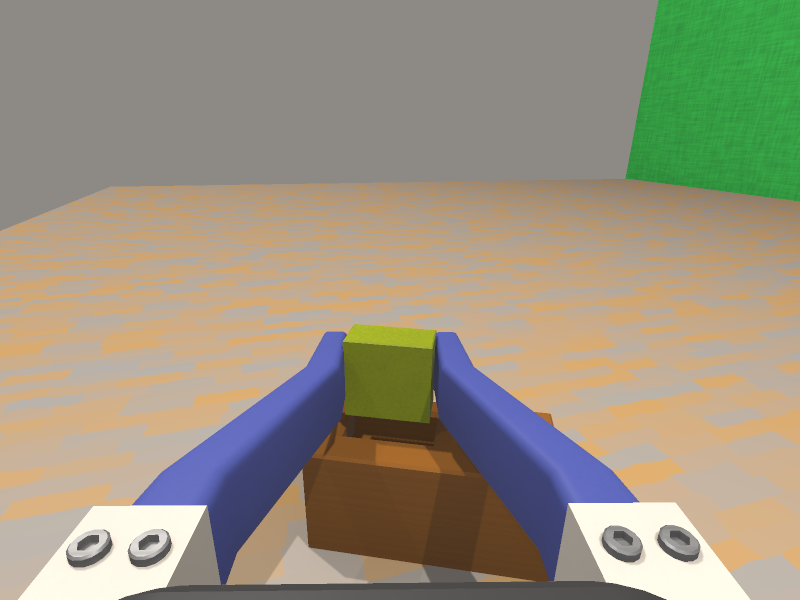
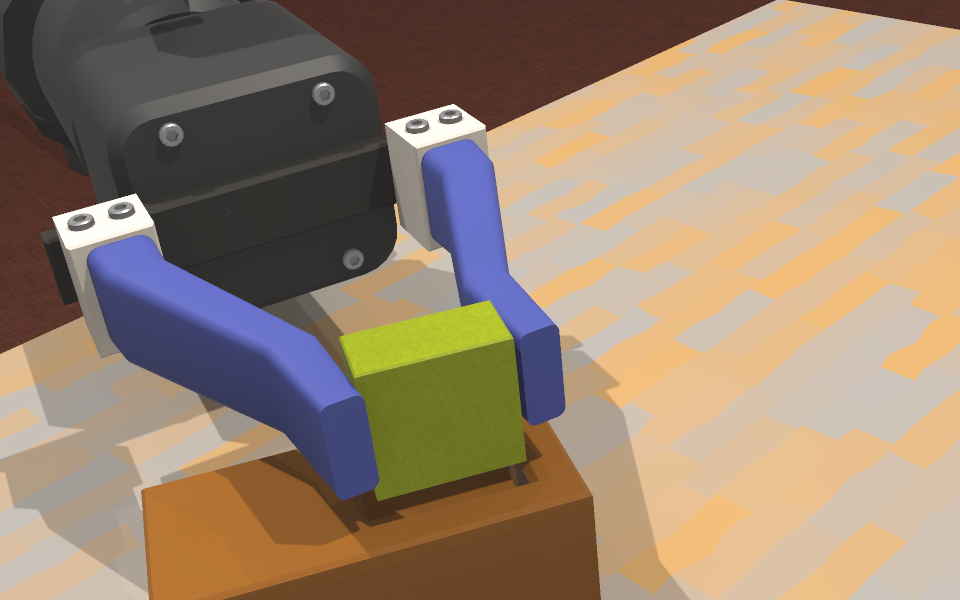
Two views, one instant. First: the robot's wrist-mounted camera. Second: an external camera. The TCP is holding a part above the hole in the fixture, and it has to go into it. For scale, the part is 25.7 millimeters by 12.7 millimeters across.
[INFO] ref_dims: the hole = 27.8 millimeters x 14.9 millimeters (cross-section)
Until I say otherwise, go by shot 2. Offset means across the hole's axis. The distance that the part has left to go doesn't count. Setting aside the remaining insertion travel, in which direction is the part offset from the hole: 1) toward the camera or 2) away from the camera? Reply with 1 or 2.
1

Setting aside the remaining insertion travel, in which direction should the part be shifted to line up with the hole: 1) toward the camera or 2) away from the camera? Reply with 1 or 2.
2

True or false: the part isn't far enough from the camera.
True

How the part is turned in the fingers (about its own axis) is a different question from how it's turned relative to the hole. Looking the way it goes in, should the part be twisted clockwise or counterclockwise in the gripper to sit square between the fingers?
It should be twisted counterclockwise in the gripper.

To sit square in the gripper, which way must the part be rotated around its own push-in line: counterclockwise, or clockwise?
It must be rotated counterclockwise, by 10 degrees.

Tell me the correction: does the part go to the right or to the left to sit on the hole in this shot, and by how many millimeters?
To the left, 1 millimeter
